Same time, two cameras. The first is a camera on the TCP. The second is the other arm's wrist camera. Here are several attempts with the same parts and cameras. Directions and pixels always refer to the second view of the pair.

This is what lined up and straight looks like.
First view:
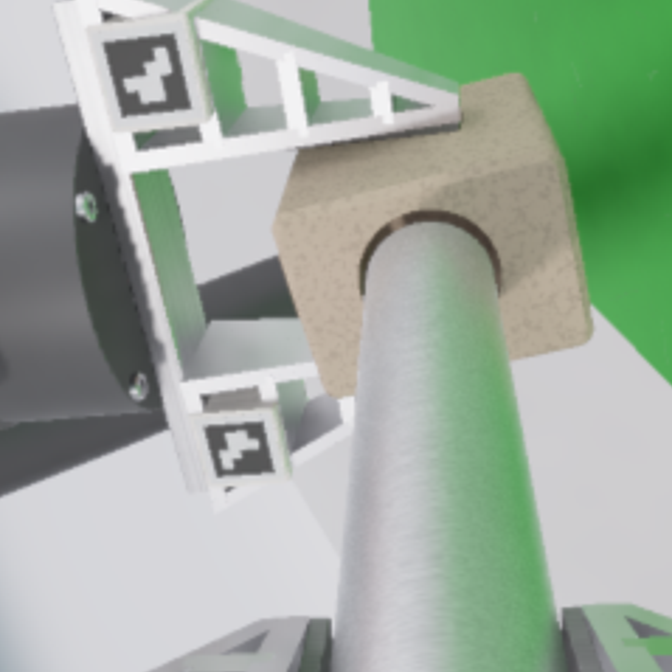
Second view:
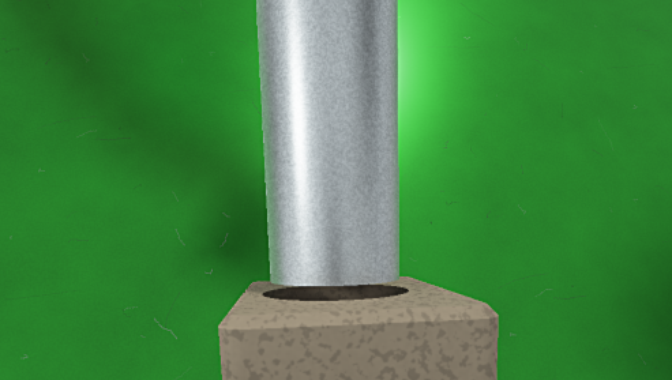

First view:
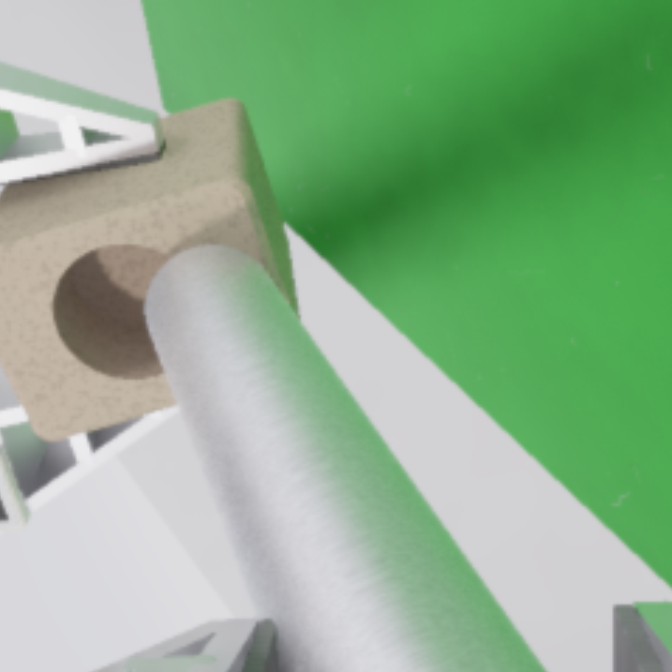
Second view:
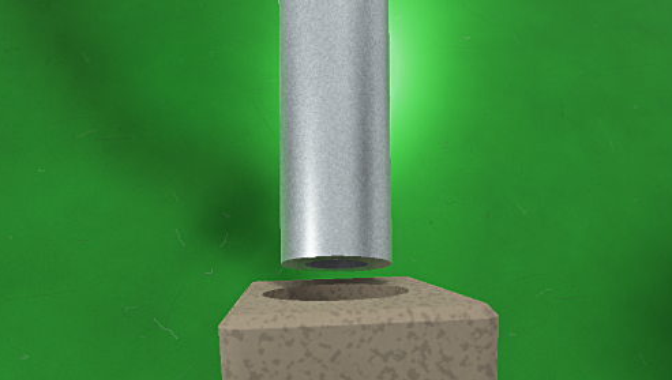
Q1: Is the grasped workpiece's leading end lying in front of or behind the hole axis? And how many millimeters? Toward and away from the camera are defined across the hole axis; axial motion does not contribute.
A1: Behind, 13.1 mm
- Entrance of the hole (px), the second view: [335, 291]
